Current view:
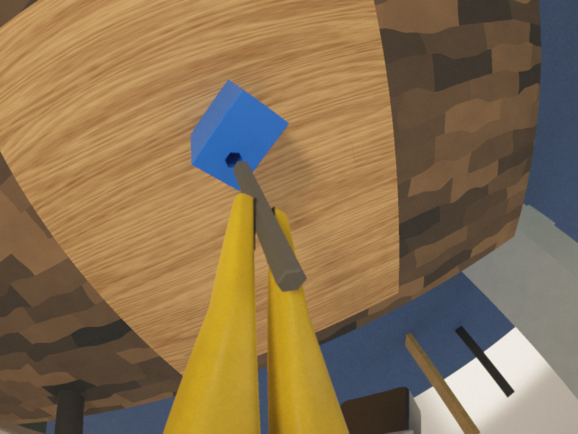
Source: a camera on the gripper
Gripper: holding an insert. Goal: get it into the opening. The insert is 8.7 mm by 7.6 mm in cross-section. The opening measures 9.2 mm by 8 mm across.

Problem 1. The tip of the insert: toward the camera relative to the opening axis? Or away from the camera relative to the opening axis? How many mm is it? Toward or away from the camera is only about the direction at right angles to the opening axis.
Away, 2.3 mm

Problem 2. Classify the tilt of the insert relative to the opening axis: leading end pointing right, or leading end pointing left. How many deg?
Right, 0.2°

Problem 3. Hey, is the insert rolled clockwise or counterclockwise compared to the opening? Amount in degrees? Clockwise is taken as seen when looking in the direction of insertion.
Counterclockwise, 3.6°
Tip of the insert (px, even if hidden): (241, 168)
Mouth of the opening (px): (234, 160)
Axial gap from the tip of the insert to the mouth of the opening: 7.2 mm
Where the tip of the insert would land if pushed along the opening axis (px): (239, 162)
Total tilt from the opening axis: 0.4°
